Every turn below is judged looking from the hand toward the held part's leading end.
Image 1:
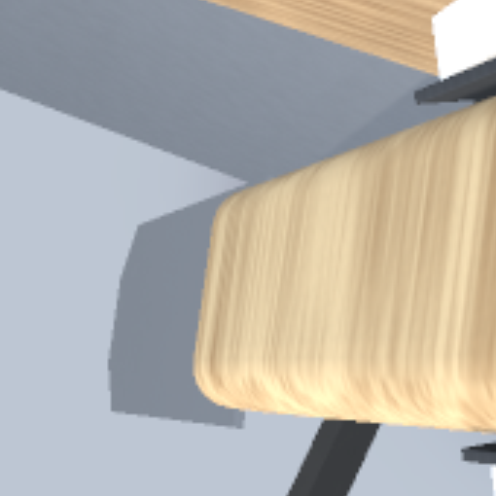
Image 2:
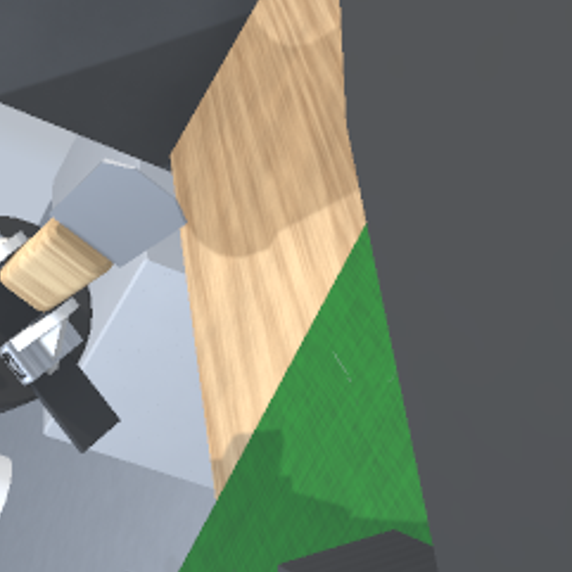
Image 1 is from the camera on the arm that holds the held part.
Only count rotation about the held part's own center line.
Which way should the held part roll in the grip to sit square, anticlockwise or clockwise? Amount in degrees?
Anticlockwise, 16.2°
